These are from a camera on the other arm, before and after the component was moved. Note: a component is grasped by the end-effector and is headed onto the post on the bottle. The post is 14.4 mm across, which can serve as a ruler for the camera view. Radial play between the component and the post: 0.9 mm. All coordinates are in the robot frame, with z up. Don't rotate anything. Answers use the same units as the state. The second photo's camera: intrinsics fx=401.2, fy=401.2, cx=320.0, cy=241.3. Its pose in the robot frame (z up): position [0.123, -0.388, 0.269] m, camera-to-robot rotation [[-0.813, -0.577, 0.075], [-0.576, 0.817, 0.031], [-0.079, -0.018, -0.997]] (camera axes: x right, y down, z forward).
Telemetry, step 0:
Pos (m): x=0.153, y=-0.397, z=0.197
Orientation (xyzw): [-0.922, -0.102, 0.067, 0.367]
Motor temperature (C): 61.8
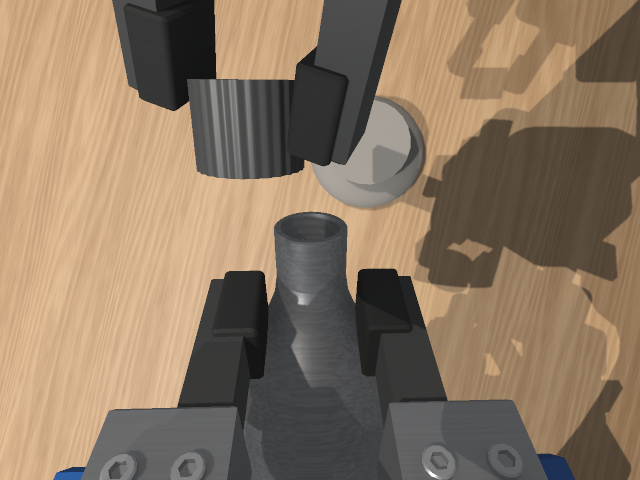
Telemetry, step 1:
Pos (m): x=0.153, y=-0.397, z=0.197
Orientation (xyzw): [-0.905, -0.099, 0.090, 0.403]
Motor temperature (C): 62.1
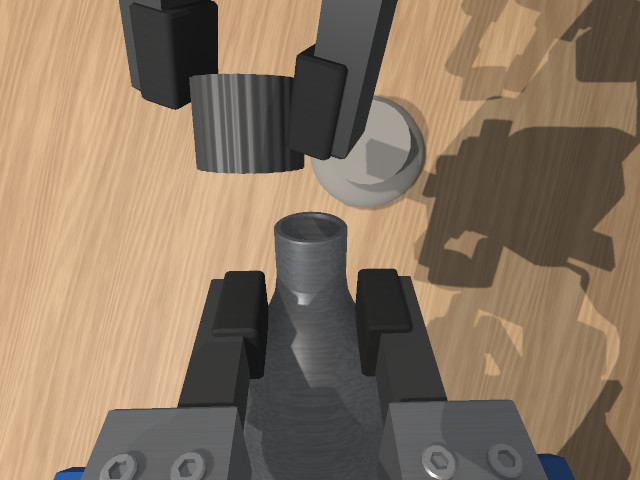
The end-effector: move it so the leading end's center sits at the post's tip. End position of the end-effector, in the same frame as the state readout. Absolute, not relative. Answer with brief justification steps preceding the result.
Now at x=0.153, y=-0.397, z=0.197
Move by x=-0.016, y=0.003, z=-0.002
x: 0.153 - 0.016 = 0.137
y: -0.397 + 0.003 = -0.394
z: 0.197 - 0.002 = 0.195
=> x=0.137, y=-0.394, z=0.195

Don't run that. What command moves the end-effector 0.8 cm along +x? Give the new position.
x=0.161, y=-0.397, z=0.197

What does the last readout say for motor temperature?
62.1 C
